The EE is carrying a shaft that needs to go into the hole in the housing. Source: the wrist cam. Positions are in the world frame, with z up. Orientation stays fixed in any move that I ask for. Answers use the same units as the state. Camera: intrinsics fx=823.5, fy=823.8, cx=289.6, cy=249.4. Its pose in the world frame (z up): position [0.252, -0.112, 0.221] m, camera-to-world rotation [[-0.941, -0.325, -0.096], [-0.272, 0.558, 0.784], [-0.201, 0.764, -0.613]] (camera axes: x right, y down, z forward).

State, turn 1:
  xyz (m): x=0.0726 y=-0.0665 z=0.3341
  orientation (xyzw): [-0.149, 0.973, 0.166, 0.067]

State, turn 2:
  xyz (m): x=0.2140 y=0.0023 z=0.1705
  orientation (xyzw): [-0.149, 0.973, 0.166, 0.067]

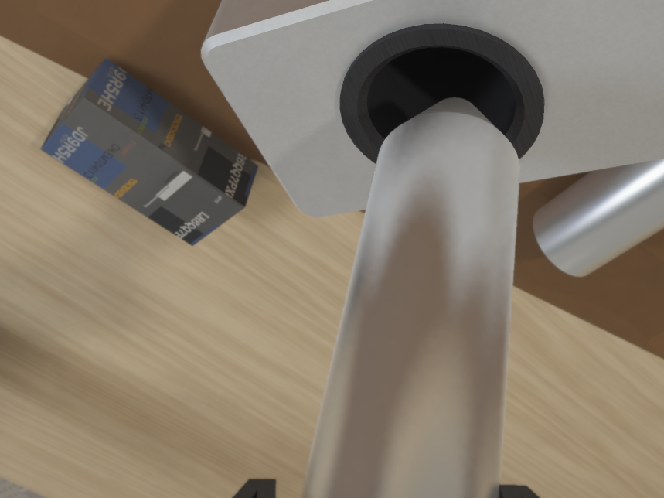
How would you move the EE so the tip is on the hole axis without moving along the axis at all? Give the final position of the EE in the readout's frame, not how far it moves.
x=0.2161 y=0.0072 z=0.1705

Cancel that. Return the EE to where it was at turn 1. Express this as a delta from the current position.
x=-0.1414 y=-0.0688 z=0.1636

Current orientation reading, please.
[-0.149, 0.973, 0.166, 0.067]
